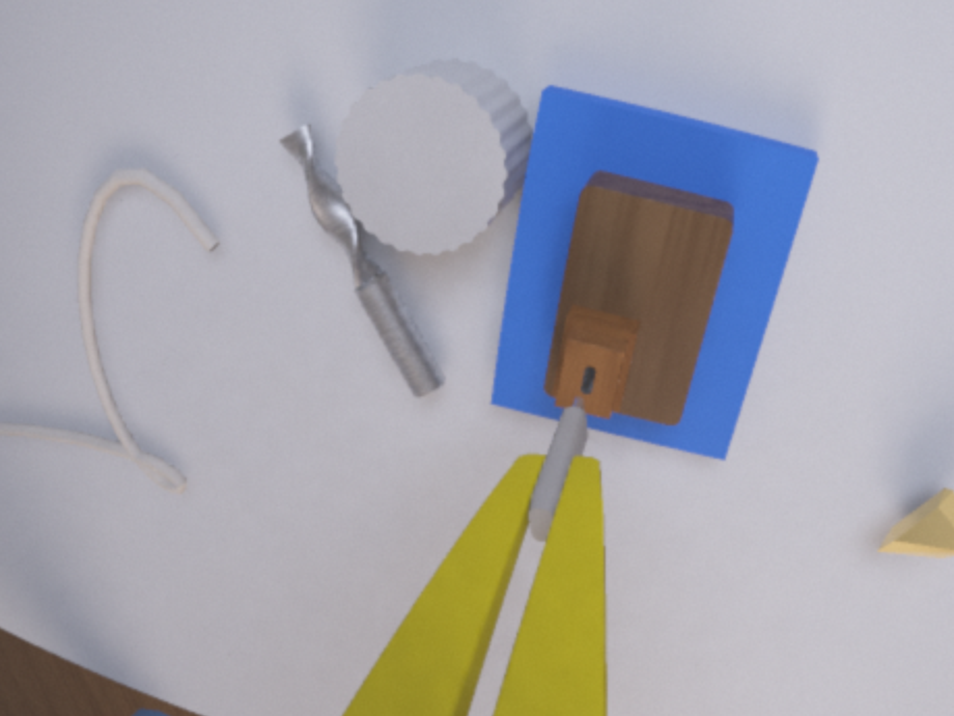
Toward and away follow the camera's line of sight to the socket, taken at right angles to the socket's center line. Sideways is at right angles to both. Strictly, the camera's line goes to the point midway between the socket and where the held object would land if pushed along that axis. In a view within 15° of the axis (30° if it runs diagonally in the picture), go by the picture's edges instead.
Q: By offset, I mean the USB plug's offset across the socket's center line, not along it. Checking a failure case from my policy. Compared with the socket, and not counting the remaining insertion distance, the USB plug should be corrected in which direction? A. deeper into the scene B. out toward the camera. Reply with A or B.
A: B

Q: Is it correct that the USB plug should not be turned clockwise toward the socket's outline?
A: No

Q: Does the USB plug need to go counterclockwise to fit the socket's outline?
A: No

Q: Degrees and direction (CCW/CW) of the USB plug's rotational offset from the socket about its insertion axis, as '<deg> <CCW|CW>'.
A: 14 CCW
